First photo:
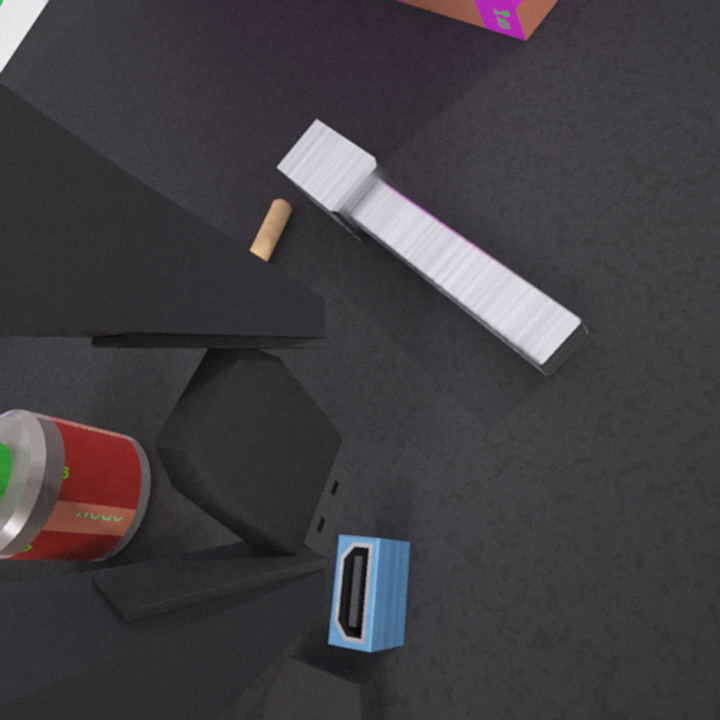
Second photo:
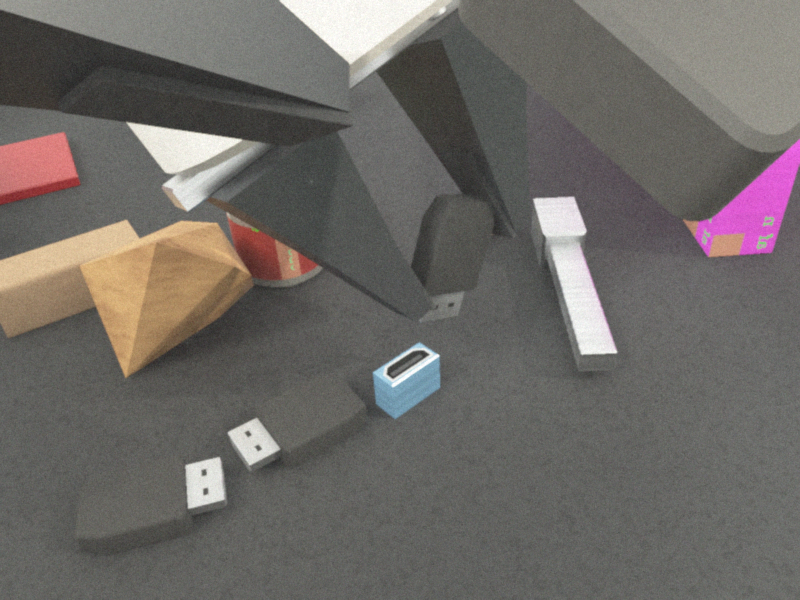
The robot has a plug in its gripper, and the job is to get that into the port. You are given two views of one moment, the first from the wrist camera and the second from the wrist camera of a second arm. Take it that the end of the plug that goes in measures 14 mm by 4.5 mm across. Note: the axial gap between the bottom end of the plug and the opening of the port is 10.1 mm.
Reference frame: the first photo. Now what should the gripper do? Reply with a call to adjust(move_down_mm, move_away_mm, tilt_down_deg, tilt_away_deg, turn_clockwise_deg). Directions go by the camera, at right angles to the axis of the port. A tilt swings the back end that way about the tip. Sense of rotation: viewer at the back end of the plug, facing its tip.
adjust(11.4, 0.2, 20, 1, -4)
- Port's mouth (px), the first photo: [353, 590]
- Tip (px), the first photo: [328, 516]
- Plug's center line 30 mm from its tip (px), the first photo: [222, 414]
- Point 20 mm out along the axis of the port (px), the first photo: [283, 592]
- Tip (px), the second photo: [434, 316]
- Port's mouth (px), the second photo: [406, 362]
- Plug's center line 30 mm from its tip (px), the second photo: [460, 215]
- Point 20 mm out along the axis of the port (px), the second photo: [402, 306]
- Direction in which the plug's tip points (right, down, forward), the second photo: [-0.21, 0.89, 0.41]
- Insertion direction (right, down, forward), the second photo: [0.05, 0.79, 0.61]
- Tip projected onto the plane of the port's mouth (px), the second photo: [435, 343]
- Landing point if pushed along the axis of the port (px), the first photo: [358, 521]
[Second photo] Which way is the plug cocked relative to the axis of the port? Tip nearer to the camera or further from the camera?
Nearer
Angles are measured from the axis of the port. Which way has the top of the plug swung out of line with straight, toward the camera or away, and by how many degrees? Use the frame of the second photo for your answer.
Away from the camera, 13.0°
